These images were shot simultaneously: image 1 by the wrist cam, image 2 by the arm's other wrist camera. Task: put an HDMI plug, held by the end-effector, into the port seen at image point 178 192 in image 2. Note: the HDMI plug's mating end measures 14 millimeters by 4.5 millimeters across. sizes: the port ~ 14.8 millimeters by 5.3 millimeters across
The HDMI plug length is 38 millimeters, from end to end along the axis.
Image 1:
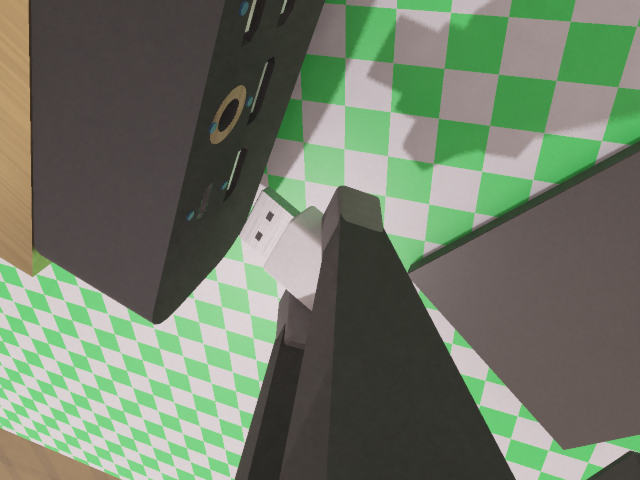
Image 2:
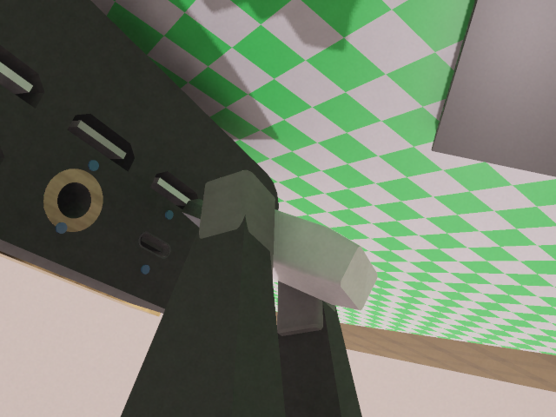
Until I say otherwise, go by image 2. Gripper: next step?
Tilt the HDMI plug's tail end 11 degrees toward the top of the picture, pivoting on its tip. Roll it 4 degrees anticlockwise, as seen from its tail end. Shift the HDMI plug 5.0 mm toward the top of the picture and 0.8 mm toward the viewer. Then slide it straight in.
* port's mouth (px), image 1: x=236, y=173
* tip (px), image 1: x=255, y=209
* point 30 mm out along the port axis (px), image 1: x=354, y=242
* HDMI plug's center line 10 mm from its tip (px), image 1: x=290, y=239
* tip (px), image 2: x=204, y=218
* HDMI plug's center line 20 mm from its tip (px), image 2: x=277, y=247
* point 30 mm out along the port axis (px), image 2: x=289, y=202
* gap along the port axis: 8.1 mm
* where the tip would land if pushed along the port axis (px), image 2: x=178, y=215
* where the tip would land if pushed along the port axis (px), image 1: x=223, y=191
